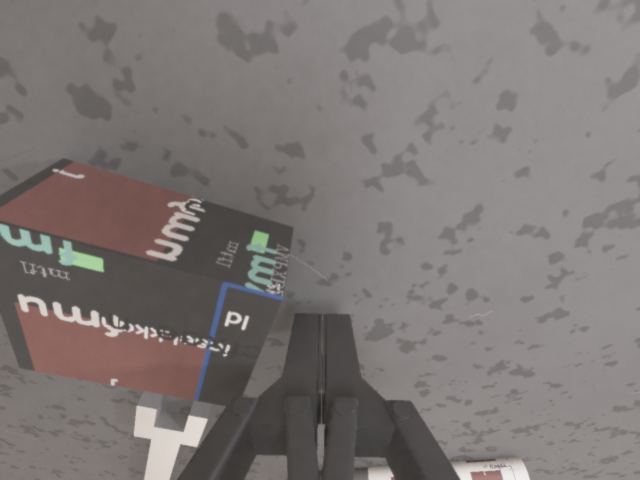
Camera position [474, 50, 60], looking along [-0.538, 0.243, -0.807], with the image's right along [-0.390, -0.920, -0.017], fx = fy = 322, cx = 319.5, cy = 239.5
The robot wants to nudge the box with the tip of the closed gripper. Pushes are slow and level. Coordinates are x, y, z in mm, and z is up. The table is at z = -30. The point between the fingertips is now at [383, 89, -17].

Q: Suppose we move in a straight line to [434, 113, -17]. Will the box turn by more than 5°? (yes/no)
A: yes

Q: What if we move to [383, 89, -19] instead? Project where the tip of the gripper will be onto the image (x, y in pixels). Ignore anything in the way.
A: [322, 326]

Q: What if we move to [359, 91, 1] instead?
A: [342, 410]

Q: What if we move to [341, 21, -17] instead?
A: [524, 353]

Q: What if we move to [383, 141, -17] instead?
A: [207, 360]

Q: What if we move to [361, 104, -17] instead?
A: [309, 370]
